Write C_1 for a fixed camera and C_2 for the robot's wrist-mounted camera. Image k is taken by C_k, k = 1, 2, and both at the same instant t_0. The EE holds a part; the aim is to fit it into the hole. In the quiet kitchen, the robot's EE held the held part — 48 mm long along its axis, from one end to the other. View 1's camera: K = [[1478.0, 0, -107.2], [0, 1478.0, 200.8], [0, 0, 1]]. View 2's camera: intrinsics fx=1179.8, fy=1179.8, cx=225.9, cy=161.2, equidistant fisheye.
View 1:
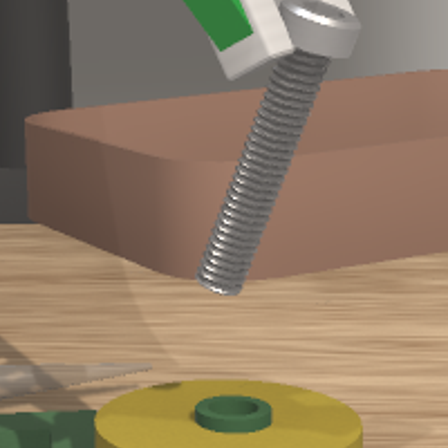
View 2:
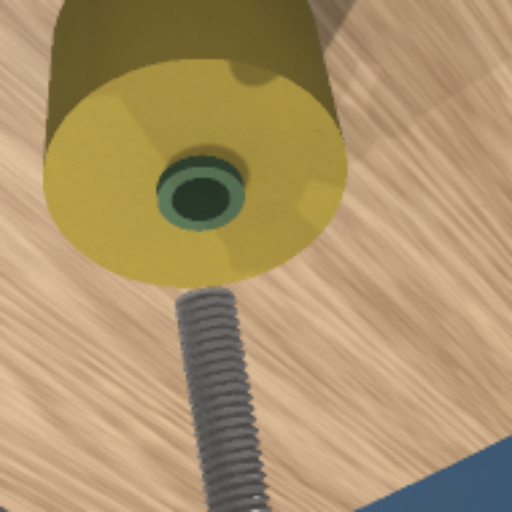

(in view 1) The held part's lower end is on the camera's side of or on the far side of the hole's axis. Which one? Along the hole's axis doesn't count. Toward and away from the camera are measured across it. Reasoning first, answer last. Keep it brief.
View 1: leading end at [217, 284], hole at [233, 407]
View 2: leading end at [204, 298], hole at [201, 199]
Let g be the gap along the axis, d the offset away from view 1's camera, and s the offset to the right in view 1
s ≈ -2.2 mm
In view 1 it looks 19.7 mm out along the axis: 0.94 g + 0.33 d = 19.7
In view 2 it looks -0.7 mm across the axis (right is positive): 0.82 d + 0.57 s = -0.7
Solving: g = 20.7 mm, d = 0.7 mm
Final answer: far side

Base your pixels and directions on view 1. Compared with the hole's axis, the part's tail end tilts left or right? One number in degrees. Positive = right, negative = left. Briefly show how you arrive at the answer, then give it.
Leading end at [217, 284]
30 mm back along its center line: [281, 116]
If it were straight, that would be at [214, 101]
The difference has a component of 66.8 px right
At about 6.57 px/mm, that's 66.8 / 6.57 = 10.2 mm
Its tail end leans asin(10.2 / 30) = 20° that way, so its leading end points left
Final answer: 20

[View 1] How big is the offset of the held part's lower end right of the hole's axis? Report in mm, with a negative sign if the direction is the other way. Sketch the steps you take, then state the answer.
Leading end at [217, 284], hole at [233, 407]
Gap along the axis ≈ 20.7 mm
Pushed straight in, it lands at [219, 405]
Its miss has a component of 13.5 px left
Scale that way ≈ 6.22 px/mm
Offset = 13.5 / 6.22 = 2.2 mm
Final answer: -2.2

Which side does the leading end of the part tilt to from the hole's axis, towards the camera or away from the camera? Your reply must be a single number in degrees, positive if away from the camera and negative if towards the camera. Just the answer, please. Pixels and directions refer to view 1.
9

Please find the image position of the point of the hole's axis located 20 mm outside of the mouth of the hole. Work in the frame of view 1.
[231, 289]

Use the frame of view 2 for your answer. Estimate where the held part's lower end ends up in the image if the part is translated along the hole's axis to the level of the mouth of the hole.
[195, 188]
